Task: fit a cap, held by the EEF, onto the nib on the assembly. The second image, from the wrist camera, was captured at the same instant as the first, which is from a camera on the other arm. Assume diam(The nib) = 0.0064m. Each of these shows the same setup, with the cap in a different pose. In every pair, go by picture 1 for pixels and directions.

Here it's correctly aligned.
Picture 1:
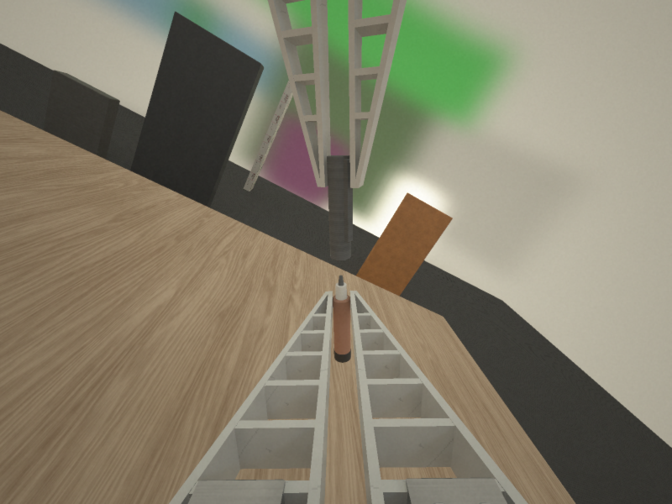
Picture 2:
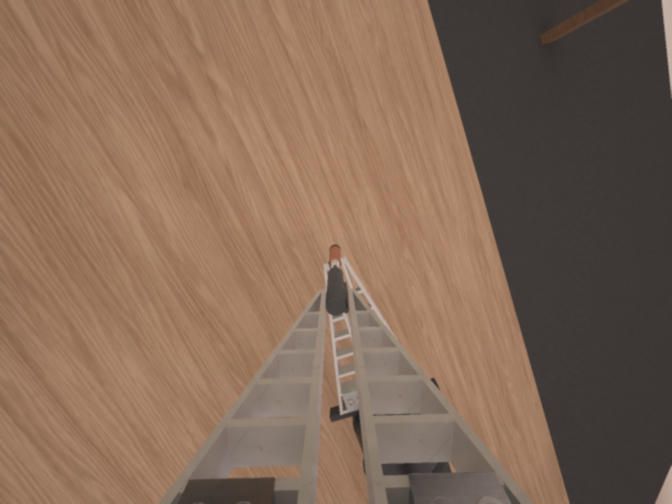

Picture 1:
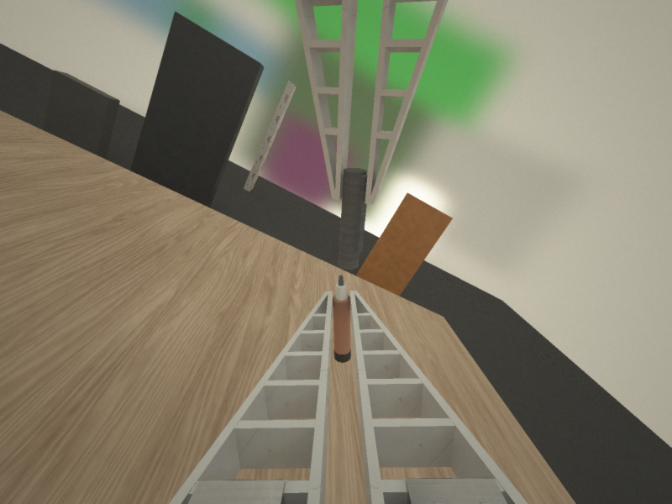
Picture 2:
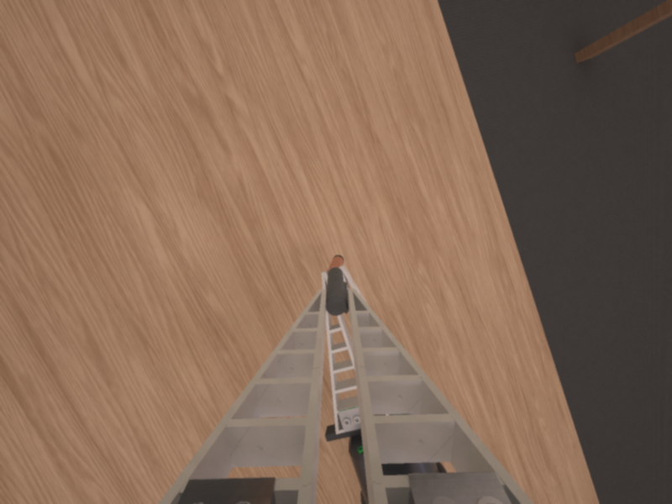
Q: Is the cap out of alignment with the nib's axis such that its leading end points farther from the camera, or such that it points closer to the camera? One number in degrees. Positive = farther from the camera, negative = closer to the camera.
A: 6
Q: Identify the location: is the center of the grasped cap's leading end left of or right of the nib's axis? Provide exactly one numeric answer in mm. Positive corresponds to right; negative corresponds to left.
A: 4.0
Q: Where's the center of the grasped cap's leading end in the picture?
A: [348, 264]
